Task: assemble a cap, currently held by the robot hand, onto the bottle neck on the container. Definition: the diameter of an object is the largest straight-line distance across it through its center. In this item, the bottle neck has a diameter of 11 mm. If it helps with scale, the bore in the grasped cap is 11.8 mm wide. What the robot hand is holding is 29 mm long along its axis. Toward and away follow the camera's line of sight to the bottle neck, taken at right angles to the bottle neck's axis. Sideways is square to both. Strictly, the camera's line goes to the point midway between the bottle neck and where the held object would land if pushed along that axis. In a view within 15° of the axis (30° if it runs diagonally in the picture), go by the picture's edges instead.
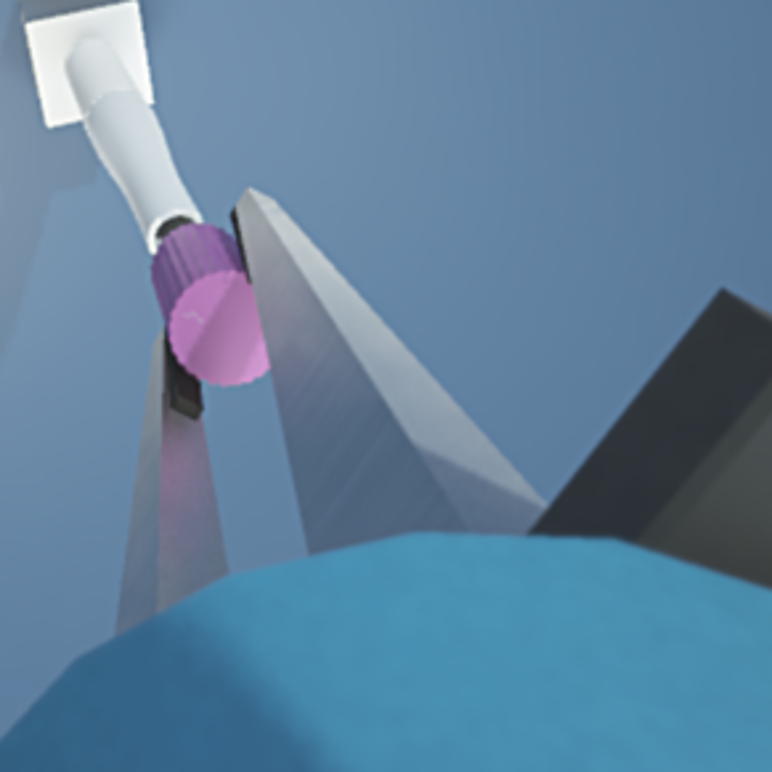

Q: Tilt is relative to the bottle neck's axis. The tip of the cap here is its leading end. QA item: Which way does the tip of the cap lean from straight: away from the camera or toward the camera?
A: The tip leans 18° away from the camera.
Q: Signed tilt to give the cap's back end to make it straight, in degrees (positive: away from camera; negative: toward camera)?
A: +18°
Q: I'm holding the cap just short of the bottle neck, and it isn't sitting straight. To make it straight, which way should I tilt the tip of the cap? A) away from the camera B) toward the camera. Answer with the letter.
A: B
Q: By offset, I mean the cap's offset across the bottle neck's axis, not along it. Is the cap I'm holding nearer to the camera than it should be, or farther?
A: It's farther than it should be.
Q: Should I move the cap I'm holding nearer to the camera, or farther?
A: I should move it nearer.
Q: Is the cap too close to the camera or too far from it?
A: Too far
